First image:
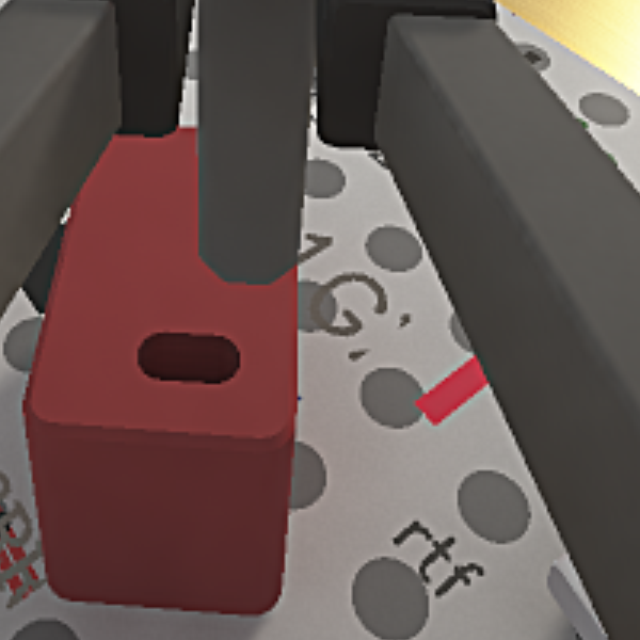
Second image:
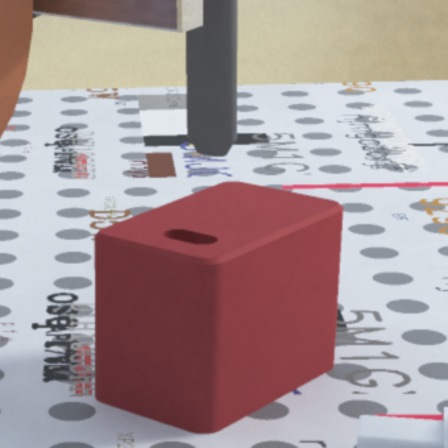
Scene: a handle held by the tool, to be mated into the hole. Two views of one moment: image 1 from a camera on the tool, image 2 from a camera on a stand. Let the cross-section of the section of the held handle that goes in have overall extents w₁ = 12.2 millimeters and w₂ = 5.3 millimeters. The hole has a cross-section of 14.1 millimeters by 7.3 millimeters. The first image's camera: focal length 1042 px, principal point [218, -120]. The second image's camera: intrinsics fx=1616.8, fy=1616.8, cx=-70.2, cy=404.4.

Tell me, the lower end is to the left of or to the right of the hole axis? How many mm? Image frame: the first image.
7 mm right
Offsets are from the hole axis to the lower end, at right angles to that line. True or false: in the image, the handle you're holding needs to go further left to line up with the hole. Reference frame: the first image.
True
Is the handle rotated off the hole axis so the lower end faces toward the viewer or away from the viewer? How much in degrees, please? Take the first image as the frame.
3° away
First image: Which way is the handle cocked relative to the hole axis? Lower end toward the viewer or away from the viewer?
away
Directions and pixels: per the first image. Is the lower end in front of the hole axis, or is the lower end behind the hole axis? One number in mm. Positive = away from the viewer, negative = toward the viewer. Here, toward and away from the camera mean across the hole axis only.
-3
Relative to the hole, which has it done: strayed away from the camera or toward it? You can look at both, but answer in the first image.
toward
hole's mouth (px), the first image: [188, 357]
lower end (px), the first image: [247, 272]
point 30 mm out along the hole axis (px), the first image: [188, 201]
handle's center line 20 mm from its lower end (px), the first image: [252, 160]
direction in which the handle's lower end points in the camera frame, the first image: [-0.01, 0.83, 0.55]
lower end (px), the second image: [211, 153]
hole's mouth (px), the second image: [189, 236]
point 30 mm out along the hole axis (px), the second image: [192, 107]
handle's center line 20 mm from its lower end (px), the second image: [211, 63]
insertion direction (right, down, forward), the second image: [0.04, 0.91, 0.40]
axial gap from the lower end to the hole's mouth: 21 mm
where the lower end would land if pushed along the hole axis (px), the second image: [209, 246]
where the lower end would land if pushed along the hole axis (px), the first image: [243, 380]
